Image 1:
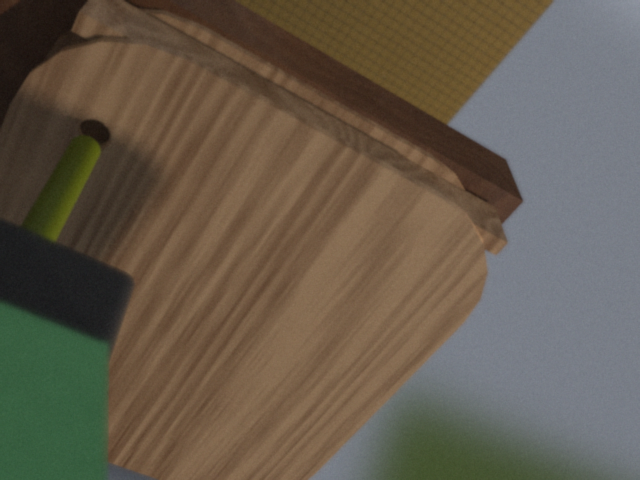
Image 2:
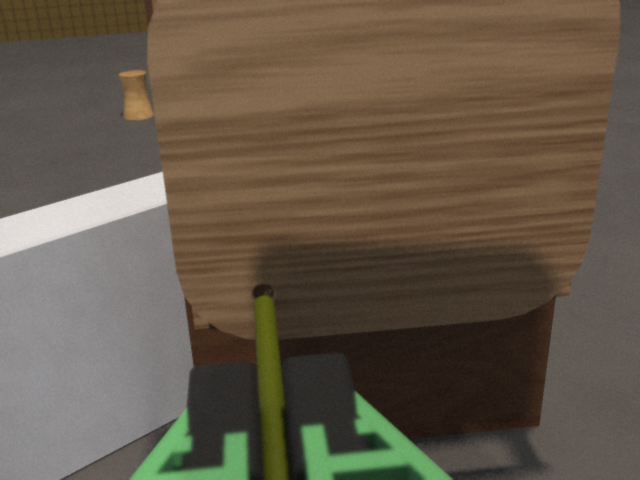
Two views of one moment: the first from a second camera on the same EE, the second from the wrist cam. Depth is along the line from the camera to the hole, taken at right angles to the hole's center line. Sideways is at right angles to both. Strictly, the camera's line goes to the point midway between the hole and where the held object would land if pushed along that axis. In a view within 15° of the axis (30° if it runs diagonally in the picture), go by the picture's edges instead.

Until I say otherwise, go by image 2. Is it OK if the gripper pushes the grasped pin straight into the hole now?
Yes. It's lined up and straight, so guide it straight in.
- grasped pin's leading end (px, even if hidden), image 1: (86, 146)
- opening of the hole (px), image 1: (92, 134)
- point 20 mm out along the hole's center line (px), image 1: (48, 214)
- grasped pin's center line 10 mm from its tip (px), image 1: (64, 185)
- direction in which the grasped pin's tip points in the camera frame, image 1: [0.00, -0.59, 0.81]
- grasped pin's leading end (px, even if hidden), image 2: (264, 303)
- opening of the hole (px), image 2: (263, 294)
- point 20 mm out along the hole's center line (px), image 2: (267, 349)
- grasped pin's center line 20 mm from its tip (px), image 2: (268, 360)
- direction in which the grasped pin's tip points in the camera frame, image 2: [-0.11, -0.43, 0.90]
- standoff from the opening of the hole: 3.6 mm
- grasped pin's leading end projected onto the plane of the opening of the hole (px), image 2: (263, 294)
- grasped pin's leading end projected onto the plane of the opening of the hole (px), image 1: (92, 134)

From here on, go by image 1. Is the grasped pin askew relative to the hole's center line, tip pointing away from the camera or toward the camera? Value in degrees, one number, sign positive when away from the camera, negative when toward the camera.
0

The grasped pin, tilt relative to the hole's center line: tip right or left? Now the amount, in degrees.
0°
